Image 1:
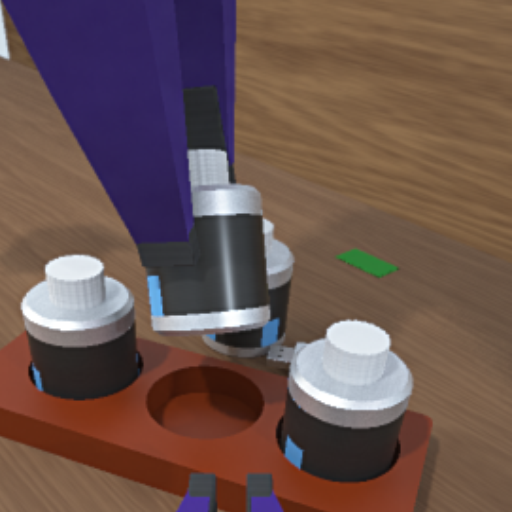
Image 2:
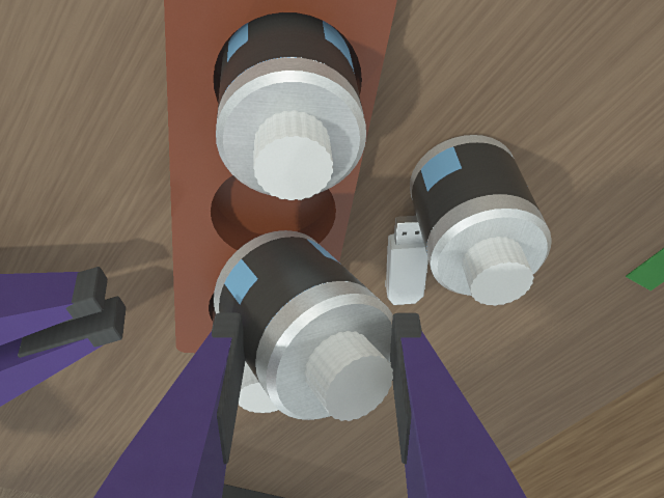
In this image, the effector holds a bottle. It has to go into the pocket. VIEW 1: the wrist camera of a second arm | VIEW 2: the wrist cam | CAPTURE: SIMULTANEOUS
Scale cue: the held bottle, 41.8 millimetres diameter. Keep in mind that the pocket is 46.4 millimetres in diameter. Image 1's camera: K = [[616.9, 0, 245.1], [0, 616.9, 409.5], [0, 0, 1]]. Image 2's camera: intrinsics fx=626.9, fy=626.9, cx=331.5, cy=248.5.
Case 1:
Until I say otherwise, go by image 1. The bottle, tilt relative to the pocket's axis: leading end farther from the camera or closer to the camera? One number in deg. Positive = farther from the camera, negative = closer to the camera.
-27

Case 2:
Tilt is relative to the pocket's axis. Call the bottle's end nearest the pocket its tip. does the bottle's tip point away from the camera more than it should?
no

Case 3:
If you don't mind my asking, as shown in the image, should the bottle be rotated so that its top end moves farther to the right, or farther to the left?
Its top end should move 7° farther to the right.

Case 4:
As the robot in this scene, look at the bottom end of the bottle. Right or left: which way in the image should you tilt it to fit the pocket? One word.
left

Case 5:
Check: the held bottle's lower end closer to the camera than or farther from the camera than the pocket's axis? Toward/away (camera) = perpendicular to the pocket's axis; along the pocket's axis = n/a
closer

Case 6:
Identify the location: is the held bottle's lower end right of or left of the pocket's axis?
right
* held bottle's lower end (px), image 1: [212, 329]
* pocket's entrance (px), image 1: [205, 399]
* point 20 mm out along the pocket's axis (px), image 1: [206, 357]
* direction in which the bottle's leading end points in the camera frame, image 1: [0.08, 0.97, 0.22]
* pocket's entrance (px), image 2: [273, 214]
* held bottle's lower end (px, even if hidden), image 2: [271, 285]
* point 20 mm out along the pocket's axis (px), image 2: [274, 252]
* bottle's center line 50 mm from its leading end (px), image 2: [344, 370]
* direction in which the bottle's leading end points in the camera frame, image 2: [-0.47, -0.42, 0.77]
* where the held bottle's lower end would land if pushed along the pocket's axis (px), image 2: [270, 219]
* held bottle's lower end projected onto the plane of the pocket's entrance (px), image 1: [210, 402]
